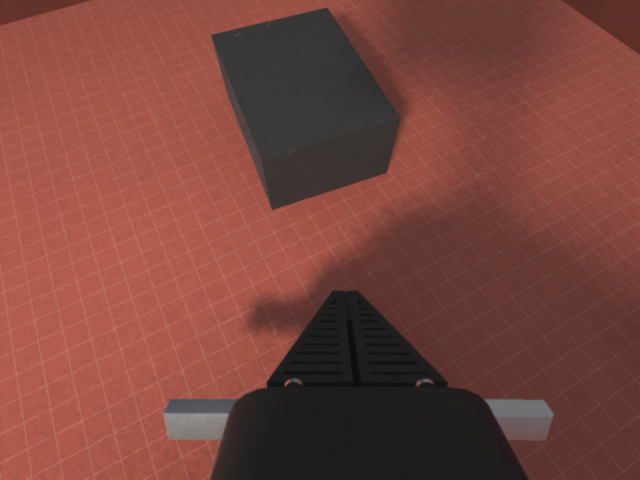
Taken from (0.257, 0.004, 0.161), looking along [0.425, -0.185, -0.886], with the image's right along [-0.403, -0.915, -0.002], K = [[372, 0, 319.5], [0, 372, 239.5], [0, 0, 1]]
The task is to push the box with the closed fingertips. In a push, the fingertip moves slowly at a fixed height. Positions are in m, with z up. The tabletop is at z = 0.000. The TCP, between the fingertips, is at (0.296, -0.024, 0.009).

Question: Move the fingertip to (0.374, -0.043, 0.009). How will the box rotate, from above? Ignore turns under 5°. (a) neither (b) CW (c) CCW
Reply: a

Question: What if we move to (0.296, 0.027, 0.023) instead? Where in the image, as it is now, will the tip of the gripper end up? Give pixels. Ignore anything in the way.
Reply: (218, 353)

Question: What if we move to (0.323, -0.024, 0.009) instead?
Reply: (319, 255)
